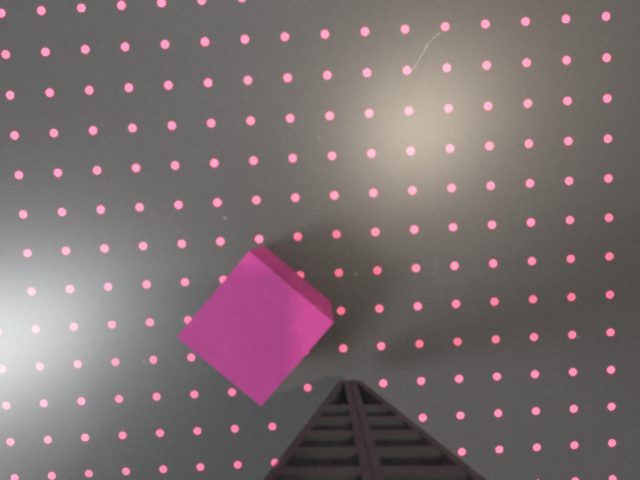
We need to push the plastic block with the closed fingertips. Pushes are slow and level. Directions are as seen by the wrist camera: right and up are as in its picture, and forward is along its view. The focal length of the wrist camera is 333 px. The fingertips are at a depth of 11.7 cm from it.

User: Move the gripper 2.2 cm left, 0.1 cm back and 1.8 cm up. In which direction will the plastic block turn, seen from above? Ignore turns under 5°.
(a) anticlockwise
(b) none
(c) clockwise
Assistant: b

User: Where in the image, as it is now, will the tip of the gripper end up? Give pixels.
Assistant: (287, 339)

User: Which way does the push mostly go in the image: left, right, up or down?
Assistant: left

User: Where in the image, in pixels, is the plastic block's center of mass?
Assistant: (262, 317)

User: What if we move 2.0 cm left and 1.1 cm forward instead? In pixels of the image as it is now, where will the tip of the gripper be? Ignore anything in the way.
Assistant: (295, 376)
